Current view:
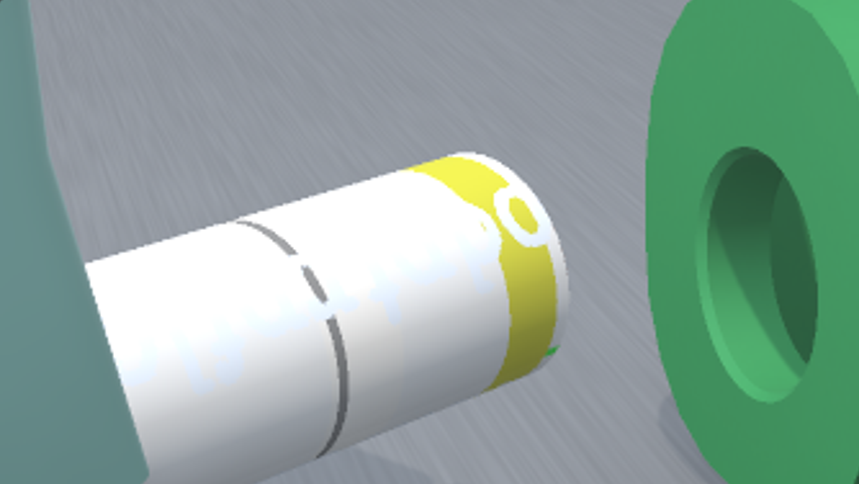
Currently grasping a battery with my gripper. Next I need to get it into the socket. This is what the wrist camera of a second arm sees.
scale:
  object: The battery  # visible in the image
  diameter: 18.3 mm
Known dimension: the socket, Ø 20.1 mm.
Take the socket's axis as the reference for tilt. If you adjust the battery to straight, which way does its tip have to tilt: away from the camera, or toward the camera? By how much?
Toward the camera, 19 degrees

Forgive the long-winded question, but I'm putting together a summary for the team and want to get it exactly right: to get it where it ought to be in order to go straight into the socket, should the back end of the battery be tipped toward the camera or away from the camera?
Away

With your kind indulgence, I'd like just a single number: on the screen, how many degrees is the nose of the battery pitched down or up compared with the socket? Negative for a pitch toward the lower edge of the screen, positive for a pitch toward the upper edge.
+10°

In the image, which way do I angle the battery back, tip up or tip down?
Tip down

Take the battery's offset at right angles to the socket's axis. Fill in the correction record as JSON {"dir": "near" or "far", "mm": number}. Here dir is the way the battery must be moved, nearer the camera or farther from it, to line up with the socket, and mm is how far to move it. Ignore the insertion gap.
{"dir": "far", "mm": 1.0}

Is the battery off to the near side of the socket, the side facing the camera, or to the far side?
near

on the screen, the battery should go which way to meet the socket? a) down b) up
a

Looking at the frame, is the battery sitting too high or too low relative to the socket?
Too high

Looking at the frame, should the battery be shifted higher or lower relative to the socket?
Lower
